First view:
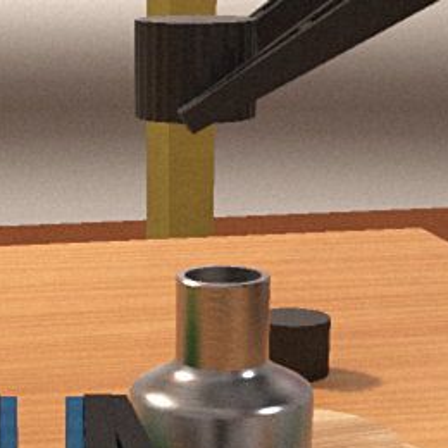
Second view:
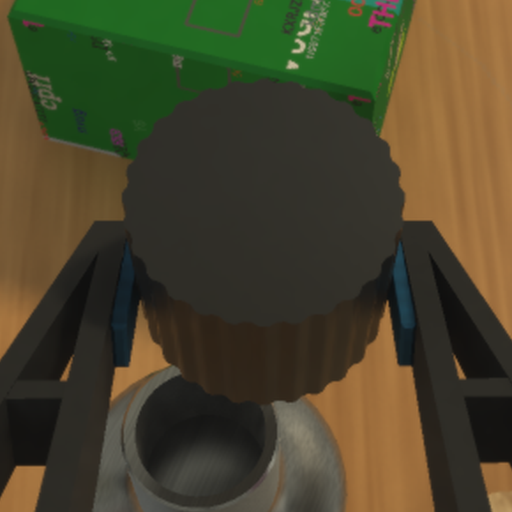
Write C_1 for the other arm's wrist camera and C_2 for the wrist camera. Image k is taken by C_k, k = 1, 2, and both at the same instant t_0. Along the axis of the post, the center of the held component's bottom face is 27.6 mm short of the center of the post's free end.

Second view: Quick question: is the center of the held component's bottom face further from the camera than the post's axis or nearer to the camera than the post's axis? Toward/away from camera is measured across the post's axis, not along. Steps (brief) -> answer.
The second view: bottom at x=264, y=289, post at x=200, y=432
The first view: bottom at x=195, y=116, post at x=223, y=274
Let g be the gap along the axis, d the offset away from the second view's camera, and s the offset to the right in the second view
s ≈ 7.1 mm
In the second view it looks 11.4 mm out along the axis: 0.32 g + 0.95 d - 0.08 s = 11.4
In the first view it looks 28.2 mm out along the axis: 0.97 g - 0.07 d + 0.21 s = 28.2
Solving: g = 27.8 mm, d = 3.2 mm
Answer: Further
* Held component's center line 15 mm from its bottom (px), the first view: x=196, y=29
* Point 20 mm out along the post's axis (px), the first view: x=224, y=163
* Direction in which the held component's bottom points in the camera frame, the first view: [0.01, 0.95, 0.31]
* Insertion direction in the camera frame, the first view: [0.01, 0.95, 0.31]
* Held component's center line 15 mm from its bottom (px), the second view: x=264, y=207
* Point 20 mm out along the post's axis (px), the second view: x=190, y=363
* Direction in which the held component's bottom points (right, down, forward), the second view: [-0.03, 0.46, 0.89]
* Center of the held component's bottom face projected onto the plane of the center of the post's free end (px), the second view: x=264, y=396
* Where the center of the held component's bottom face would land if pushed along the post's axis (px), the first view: x=193, y=267
